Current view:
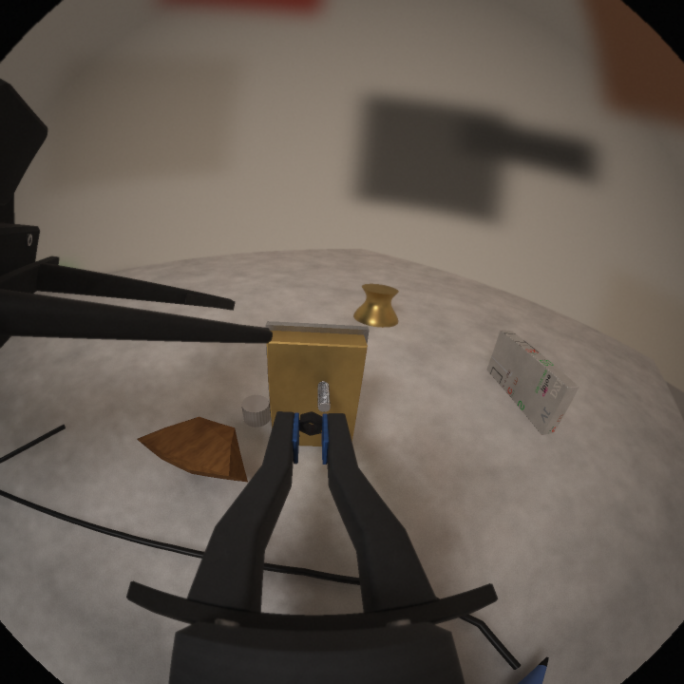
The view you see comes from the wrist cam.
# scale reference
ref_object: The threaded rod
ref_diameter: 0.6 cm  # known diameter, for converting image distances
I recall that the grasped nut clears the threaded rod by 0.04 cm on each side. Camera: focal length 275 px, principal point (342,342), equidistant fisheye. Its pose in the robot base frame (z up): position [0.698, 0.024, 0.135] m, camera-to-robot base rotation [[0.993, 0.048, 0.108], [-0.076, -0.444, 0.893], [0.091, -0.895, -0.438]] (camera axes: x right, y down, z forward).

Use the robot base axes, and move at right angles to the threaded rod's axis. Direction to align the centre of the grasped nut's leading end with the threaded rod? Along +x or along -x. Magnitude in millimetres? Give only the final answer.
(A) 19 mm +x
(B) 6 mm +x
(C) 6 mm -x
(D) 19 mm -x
B
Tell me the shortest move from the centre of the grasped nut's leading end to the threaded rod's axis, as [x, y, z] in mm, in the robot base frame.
[5.8, 0.0, -2.2]
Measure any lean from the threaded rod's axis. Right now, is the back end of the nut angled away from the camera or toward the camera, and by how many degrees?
Away from the camera, 7 degrees
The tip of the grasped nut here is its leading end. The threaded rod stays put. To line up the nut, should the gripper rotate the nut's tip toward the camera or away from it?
Rotate the tip 7° away from the camera.
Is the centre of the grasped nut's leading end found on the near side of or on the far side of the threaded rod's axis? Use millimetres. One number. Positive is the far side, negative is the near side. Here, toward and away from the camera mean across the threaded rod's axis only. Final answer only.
-3
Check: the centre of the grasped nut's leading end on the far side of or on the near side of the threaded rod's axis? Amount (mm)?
Near side, 3 mm
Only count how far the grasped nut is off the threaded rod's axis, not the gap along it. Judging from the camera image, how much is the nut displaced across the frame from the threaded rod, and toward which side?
6 mm toward the left
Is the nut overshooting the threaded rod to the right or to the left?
left
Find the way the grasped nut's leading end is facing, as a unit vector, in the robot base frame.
[0.11, 0.99, 0.13]
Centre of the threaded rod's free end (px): (324,407)
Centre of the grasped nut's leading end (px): (311,419)
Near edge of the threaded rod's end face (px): (324,403)
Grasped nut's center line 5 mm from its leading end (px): (310,428)
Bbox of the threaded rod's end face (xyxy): [317, 403, 330, 412]
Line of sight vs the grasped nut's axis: 50°
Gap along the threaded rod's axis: 11 mm
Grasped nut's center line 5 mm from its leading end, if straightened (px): (311,427)
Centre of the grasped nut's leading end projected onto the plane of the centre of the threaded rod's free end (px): (312,403)
